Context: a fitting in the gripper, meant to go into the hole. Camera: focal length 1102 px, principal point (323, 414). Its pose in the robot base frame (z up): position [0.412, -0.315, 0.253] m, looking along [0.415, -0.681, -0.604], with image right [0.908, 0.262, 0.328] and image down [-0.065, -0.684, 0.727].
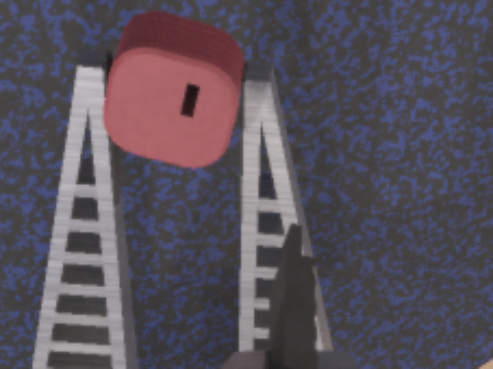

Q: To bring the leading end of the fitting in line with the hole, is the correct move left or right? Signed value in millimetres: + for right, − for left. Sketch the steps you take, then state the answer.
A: Tip at (291, 236), hole at (190, 100)
Gap along the axis ≈ 23.3 mm
Pushed straight in, it lands at (294, 168)
Its miss has a component of 112.1 px right
Scale that way ≈ 5.17 px/mm
Offset = 112.1 / 5.17 = 21.7 mm
=> -21.7

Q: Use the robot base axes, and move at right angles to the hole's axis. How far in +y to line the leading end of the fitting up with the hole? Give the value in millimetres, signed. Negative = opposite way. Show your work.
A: Move right ≈ -21.7 mm, along [0.93, 0.11, 0.35]
Move away from the camera ≈ -11.3 mm, along [0.10, -0.99, 0.04]
y: -21.7 × 0.11 + -11.3 × -0.99 = 8.8 mm
=> +8.8

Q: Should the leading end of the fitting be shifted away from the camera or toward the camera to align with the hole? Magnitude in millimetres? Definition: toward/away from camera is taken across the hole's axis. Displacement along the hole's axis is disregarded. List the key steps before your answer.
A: Tip at (291, 236), hole at (190, 100)
Gap along the axis ≈ 23.3 mm
Pushed straight in, it lands at (294, 168)
Its miss has a component of 51.5 px away from the camera
Scale that way ≈ 4.55 px/mm
Offset = 51.5 / 4.55 = 11.3 mm
=> 11.3 mm toward

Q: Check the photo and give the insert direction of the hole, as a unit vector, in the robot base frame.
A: [0.35, 0.00, -0.94]

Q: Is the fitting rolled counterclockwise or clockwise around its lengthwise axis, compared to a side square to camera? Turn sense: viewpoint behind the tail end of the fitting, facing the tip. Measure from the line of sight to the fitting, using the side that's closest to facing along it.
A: Clockwise

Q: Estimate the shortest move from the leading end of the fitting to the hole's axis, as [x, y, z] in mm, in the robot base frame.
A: [-21.3, 8.9, -8.0]

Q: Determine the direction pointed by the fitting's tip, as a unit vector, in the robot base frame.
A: [0.31, 0.01, -0.95]

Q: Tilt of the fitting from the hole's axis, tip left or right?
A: Left

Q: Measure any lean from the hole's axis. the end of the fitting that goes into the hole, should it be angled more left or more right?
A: right
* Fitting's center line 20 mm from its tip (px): (291, 307)
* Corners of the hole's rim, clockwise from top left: (187, 83), (200, 86), (192, 117), (180, 114)
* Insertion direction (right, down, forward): [0.01, -0.70, 0.71]
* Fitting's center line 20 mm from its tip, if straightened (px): (287, 305)
